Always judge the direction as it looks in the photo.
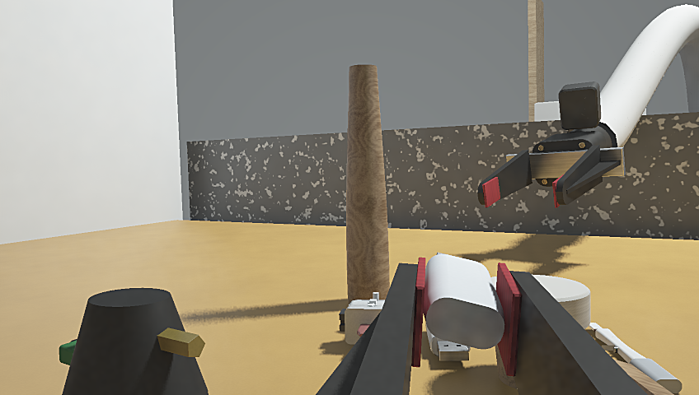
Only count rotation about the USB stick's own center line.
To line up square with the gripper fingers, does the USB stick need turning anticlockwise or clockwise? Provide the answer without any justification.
Anticlockwise
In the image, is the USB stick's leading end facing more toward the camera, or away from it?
Away
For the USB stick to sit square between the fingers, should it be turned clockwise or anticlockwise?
Anticlockwise
